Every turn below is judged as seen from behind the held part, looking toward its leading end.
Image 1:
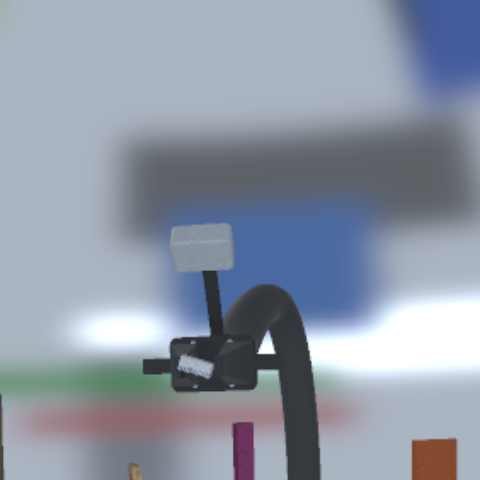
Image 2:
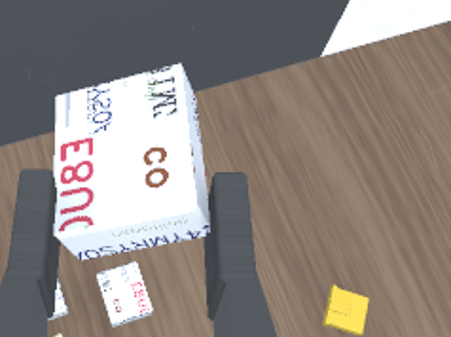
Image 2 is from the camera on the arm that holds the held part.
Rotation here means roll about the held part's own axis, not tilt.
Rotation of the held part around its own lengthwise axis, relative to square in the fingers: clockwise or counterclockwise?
Counterclockwise

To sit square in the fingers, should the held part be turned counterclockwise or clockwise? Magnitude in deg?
Clockwise, 20°

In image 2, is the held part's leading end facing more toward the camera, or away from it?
Away
